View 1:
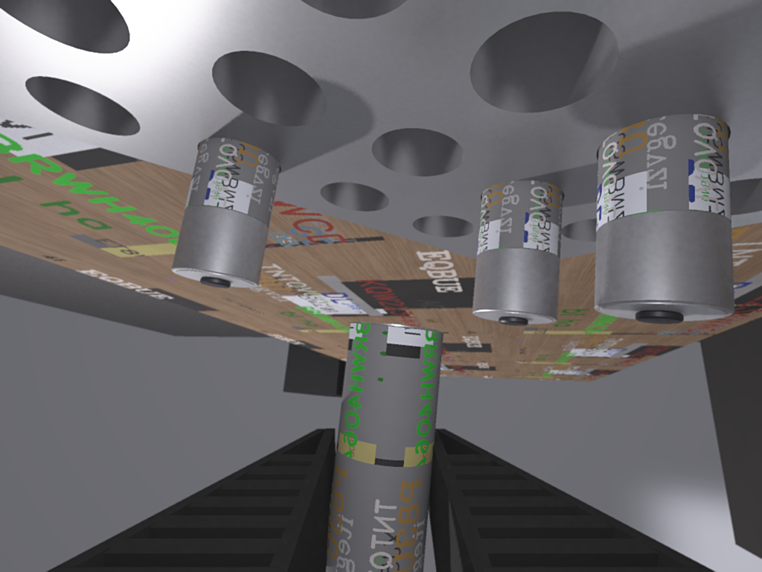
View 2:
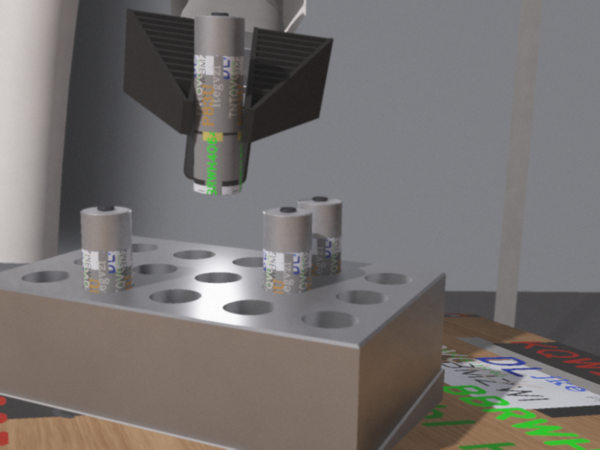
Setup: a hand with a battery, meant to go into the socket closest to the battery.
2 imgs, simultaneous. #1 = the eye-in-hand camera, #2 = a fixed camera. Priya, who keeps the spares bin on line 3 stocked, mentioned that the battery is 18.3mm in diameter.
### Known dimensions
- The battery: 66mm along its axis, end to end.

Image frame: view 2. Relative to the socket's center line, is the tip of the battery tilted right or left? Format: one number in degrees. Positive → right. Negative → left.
-1
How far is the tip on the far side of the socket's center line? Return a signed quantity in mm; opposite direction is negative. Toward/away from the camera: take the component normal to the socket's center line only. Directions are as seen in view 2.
-3.0
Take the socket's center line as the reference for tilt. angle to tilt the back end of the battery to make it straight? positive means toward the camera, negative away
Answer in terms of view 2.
-3°
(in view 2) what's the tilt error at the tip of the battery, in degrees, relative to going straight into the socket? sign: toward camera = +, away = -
-3°
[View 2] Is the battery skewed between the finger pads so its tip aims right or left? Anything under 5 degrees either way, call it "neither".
right
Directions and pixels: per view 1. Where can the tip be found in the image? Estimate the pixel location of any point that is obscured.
[396, 326]
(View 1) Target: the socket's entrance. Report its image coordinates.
[417, 154]
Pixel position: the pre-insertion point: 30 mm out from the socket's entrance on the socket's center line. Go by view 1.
[400, 297]
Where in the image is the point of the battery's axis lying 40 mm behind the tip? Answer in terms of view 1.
[375, 543]
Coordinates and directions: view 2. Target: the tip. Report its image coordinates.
[217, 190]
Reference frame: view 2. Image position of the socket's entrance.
[218, 277]
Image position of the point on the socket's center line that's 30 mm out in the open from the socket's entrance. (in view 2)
[218, 203]
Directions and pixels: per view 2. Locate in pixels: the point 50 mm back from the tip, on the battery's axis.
[219, 58]
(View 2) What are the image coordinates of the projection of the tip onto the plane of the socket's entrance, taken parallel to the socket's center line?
[218, 279]
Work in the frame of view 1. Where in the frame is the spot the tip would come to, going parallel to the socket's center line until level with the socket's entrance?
[416, 162]
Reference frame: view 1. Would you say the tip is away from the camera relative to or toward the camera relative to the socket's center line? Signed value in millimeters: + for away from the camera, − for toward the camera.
3.0
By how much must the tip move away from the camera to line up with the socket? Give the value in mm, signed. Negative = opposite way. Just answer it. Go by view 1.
-3.0
